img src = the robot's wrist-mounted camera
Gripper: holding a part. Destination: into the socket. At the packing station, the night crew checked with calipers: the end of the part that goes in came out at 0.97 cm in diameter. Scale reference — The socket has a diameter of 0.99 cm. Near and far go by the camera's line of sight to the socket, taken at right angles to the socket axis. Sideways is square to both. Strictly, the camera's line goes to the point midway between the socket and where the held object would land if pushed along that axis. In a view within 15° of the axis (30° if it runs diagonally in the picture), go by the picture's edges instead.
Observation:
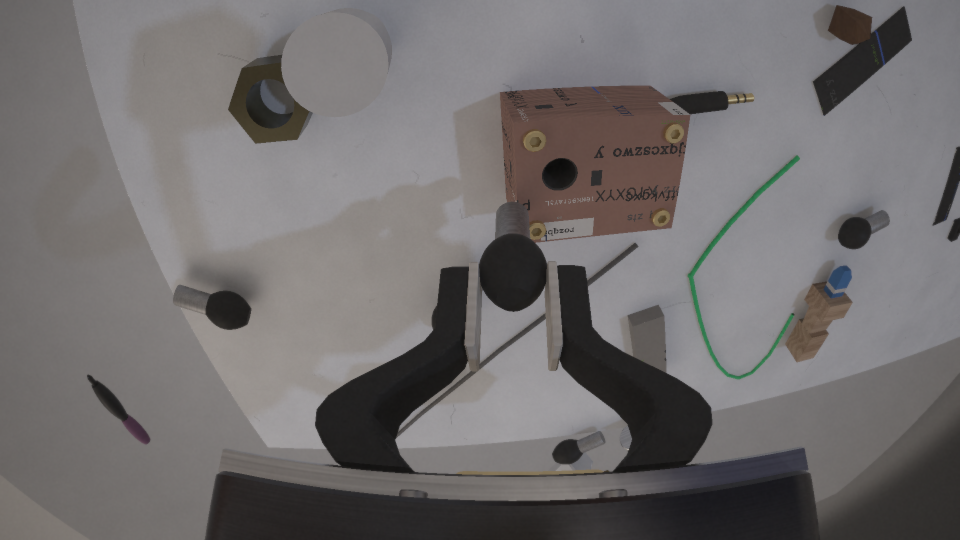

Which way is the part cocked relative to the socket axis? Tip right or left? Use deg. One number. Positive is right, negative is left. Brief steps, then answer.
Tip at [512, 214]
30 mm back along its center line: [513, 281]
If it were straight, that would be at [529, 280]
The difference has a component of 16.0 px left
At about 4.08 px/mm, that's 16.0 / 4.08 = 3.9 mm
Its tail end leans asin(3.9 / 30) = 7° that way, so its tip points right
Final answer: +7
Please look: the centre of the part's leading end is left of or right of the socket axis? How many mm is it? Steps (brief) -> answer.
Tip at [512, 214], socket at [559, 174]
Gap along the axis ≈ 3.0 mm
Pushed straight in, it lands at [510, 209]
Its miss has a component of 58.6 px left
Scale that way ≈ 3.35 px/mm
Offset = 58.6 / 3.35 = 17.5 mm
Final answer: 17.5 mm left
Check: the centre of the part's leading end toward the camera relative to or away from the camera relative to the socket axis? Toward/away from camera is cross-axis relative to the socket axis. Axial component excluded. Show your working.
Tip at [512, 214], socket at [559, 174]
Gap along the axis ≈ 3.0 mm
Pushed straight in, it lands at [510, 209]
Its miss has a component of 15.4 px away from the camera
Scale that way ≈ 2.87 px/mm
Offset = 15.4 / 2.87 = 5.4 mm
Final answer: Away
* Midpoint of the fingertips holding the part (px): [513, 277]
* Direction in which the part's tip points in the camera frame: [0.04, -0.64, 0.77]
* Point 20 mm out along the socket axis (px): [578, 210]
